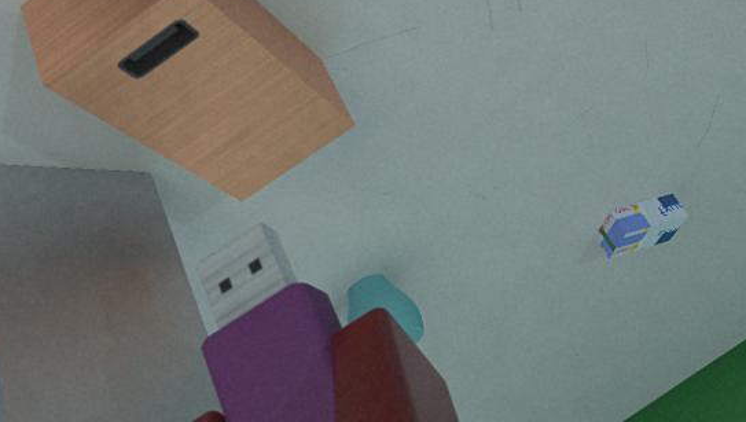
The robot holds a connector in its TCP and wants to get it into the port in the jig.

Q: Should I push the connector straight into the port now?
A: Yes. It's lined up and straight, so guide it straight in.

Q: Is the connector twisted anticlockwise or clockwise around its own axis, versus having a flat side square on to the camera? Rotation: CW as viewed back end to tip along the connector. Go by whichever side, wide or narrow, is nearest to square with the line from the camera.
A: Anticlockwise
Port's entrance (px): (158, 49)
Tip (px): (235, 246)
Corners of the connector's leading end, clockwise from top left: (194, 264), (260, 220), (276, 229), (211, 272)
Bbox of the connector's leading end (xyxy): [194, 220, 276, 272]
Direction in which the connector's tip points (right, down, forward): [-0.36, -0.74, 0.57]
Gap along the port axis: 40.1 mm
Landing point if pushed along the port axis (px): (159, 50)
